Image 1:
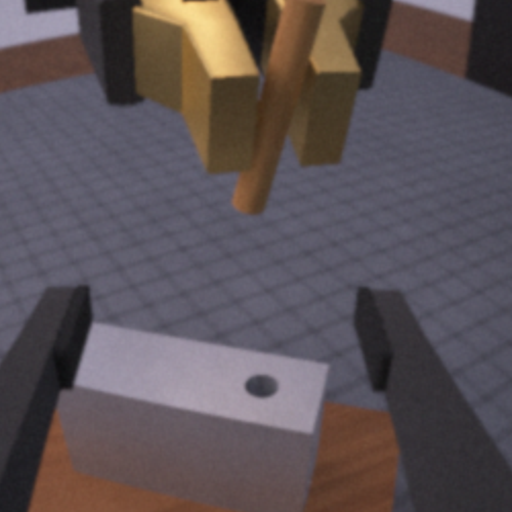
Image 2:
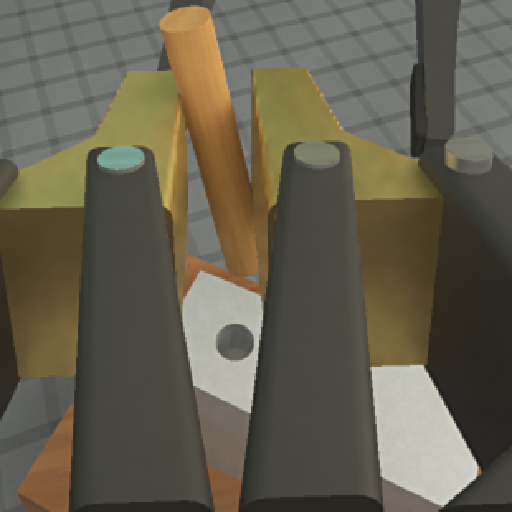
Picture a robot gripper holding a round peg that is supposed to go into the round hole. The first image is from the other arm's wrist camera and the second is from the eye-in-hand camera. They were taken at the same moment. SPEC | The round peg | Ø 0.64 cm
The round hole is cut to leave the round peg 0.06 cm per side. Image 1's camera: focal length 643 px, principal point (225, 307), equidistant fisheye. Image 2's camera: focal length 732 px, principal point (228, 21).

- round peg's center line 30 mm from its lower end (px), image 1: (289, 61)
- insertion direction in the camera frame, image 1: [0.01, 0.80, 0.60]
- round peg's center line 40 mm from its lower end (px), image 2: (188, 30)
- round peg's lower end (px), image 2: (246, 260)

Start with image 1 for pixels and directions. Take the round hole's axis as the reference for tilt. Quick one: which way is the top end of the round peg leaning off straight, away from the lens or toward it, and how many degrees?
Toward the lens, 7°
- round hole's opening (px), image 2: (235, 341)
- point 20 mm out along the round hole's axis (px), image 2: (234, 282)
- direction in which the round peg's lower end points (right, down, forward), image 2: [0.19, 0.86, 0.47]
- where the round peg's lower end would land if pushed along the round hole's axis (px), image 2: (244, 386)

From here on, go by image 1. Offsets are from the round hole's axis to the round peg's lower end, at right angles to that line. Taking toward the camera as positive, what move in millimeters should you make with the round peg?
7.9 mm
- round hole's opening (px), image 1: (262, 385)
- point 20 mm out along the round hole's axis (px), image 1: (264, 311)

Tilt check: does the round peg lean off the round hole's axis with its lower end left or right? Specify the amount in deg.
left, 13°
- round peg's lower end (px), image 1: (248, 204)
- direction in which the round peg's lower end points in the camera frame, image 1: [-0.20, 0.70, 0.68]
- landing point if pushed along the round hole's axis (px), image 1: (246, 361)
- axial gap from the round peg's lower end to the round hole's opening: 39.4 mm

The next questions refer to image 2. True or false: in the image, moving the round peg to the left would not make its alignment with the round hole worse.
True

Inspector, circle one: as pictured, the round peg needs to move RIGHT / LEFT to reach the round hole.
Left

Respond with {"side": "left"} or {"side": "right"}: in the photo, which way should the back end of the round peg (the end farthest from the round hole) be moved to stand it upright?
{"side": "right"}

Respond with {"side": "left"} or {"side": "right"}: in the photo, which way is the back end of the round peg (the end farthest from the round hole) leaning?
{"side": "left"}
